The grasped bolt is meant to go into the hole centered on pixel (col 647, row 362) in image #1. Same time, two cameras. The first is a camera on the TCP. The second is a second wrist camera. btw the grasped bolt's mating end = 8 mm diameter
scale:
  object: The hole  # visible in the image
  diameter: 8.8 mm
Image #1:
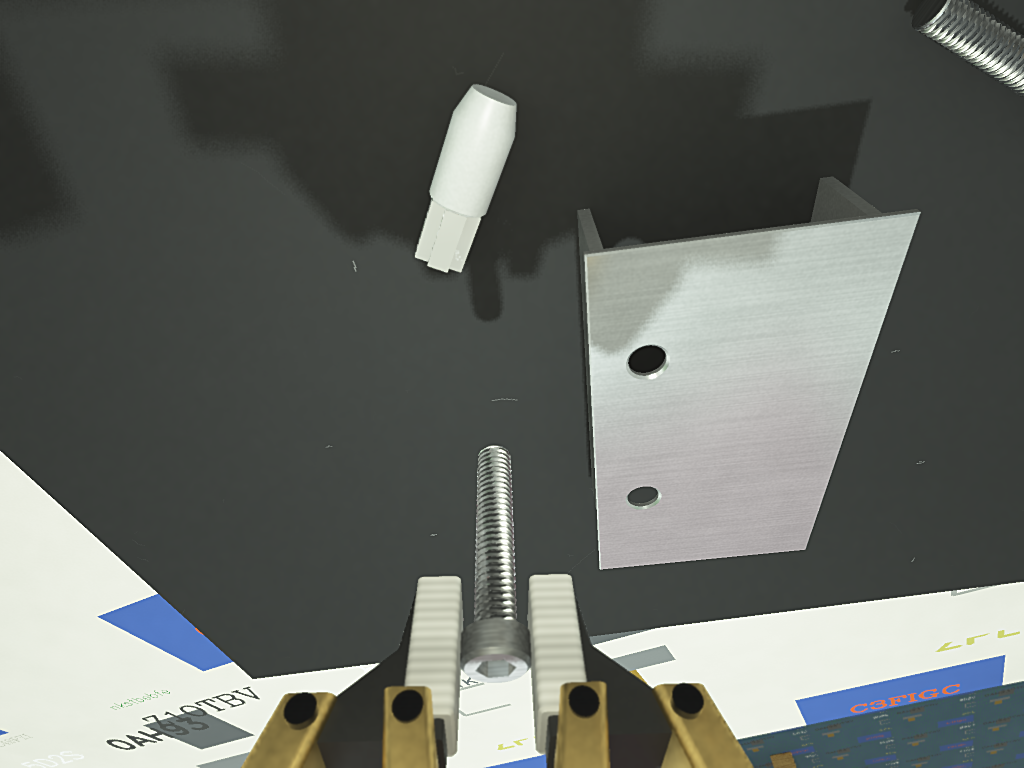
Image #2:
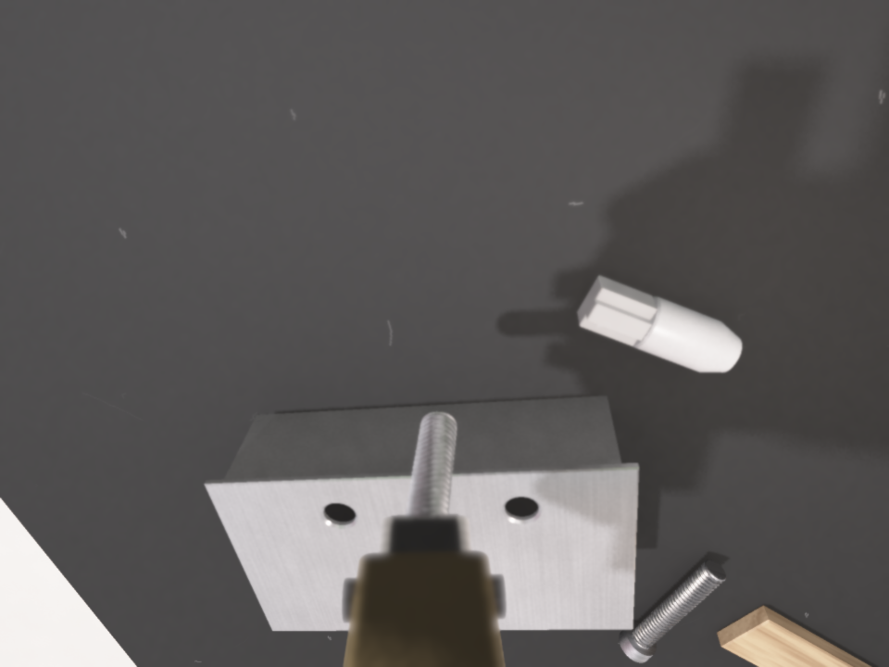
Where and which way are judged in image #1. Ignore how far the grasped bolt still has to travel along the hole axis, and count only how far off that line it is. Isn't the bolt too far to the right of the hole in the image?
No

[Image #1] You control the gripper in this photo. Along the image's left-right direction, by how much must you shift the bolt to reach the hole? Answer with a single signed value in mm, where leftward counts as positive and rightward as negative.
-39 mm
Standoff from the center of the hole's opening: 9 mm

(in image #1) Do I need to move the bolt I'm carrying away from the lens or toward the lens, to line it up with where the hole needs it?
I need to move it toward the lens.

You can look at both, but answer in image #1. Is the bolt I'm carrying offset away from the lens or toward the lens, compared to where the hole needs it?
It's offset away from the lens.

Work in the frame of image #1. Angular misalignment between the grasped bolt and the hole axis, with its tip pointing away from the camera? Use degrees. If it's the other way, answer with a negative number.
0
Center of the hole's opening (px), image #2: [521, 510]
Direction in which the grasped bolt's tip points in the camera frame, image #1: [-0.03, -0.63, 0.78]
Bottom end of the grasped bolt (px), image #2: [439, 424]
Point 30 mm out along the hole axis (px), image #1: [681, 457]
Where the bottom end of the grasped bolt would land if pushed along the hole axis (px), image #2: [442, 397]
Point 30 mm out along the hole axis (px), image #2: [524, 617]
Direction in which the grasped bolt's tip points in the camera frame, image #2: [0.08, -0.54, 0.84]
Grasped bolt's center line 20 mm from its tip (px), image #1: [494, 524]
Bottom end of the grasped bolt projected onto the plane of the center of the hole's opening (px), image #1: [494, 428]
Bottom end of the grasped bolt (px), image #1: [494, 455]
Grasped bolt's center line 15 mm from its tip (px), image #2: [432, 474]
